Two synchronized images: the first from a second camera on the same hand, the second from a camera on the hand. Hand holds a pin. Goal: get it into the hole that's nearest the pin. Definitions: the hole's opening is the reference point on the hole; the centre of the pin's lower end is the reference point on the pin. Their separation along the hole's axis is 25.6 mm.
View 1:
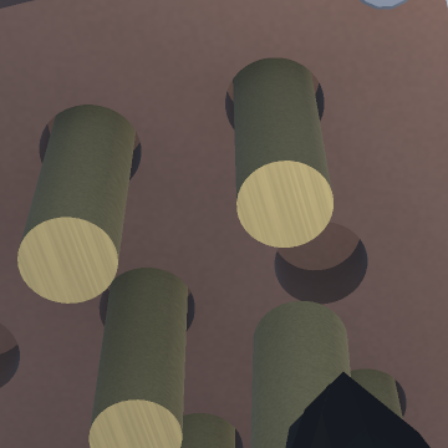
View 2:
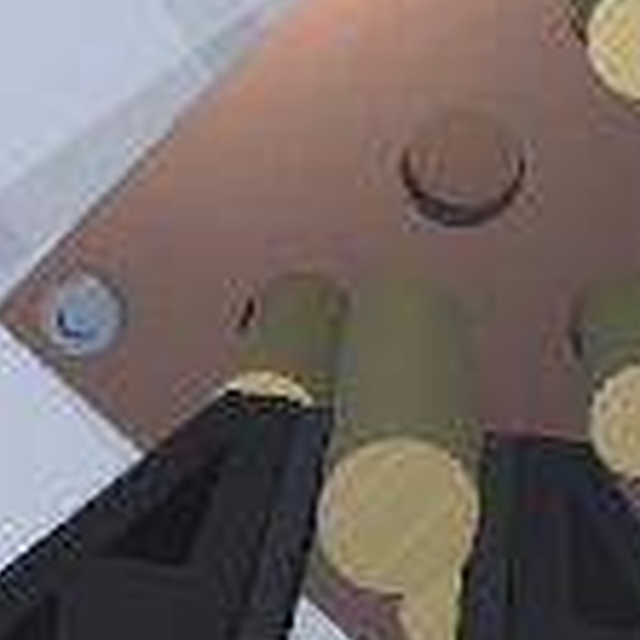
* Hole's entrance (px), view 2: (462, 167)
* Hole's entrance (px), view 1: (321, 263)
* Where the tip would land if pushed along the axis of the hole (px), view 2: (423, 241)
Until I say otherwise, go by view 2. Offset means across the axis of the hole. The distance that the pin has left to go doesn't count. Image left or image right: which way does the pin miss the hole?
Image left
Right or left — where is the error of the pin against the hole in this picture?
Left
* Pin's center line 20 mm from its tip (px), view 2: (401, 437)
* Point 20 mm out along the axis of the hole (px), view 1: (335, 362)
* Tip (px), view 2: (405, 332)
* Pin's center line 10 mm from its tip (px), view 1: (302, 407)
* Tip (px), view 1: (300, 340)
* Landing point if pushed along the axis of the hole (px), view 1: (287, 214)
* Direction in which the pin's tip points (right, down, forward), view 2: [-0.11, -0.15, 0.98]
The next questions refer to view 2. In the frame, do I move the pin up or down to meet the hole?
up
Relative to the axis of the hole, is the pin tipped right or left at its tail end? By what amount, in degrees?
3° right
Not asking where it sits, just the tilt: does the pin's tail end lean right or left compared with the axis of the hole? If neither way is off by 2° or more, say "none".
Right
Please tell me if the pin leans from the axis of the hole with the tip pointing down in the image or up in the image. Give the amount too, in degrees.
1° up
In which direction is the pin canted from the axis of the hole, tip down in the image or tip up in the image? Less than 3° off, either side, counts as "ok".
ok
